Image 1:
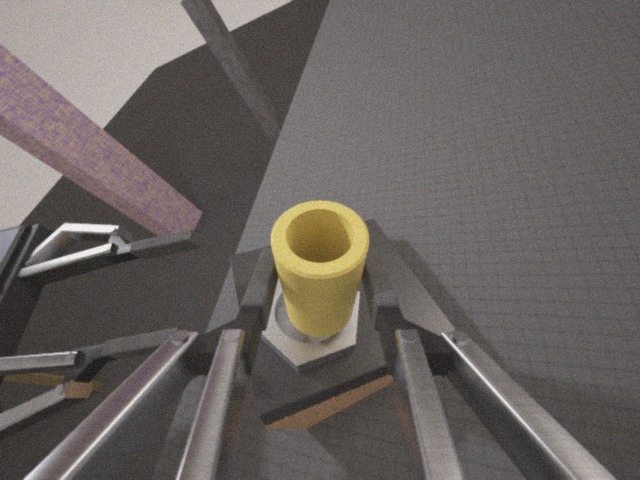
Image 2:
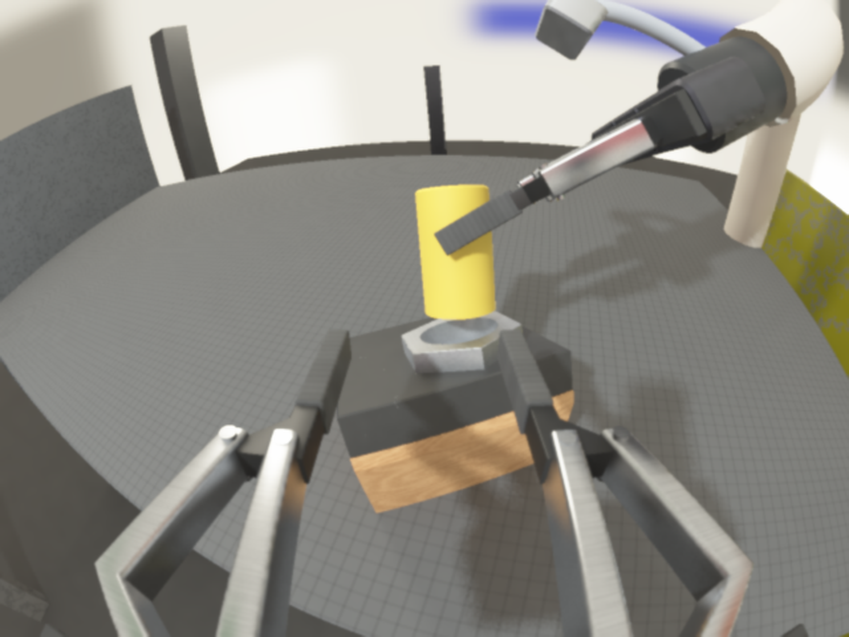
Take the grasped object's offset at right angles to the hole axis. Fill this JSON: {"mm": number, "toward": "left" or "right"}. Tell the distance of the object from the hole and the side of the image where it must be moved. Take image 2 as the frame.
{"mm": 2.9, "toward": "left"}
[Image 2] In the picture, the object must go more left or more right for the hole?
More left
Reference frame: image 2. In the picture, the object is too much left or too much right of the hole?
Too much right
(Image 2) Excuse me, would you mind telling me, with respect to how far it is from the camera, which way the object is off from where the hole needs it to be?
Too far from the camera
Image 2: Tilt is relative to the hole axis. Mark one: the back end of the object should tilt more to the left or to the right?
left
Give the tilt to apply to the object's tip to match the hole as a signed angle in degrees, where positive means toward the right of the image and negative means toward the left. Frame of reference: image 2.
+6°
